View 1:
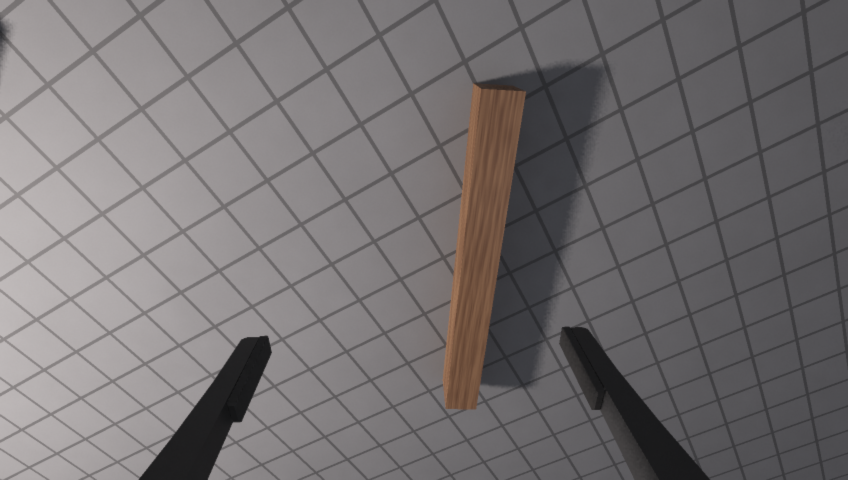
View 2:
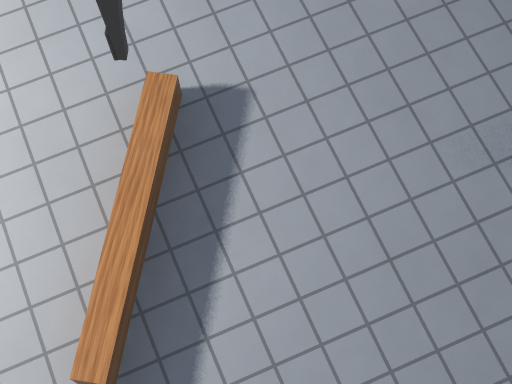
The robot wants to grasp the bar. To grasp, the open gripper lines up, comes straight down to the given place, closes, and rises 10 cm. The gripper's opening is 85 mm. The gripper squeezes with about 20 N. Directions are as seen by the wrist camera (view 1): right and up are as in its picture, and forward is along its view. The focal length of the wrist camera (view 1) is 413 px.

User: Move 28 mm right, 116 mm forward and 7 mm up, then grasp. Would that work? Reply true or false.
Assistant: false

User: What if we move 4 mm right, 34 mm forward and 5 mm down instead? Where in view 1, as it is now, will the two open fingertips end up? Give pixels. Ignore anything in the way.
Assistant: (316, 333) and (542, 327)

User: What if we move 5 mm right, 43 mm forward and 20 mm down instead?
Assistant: (324, 366) and (537, 359)
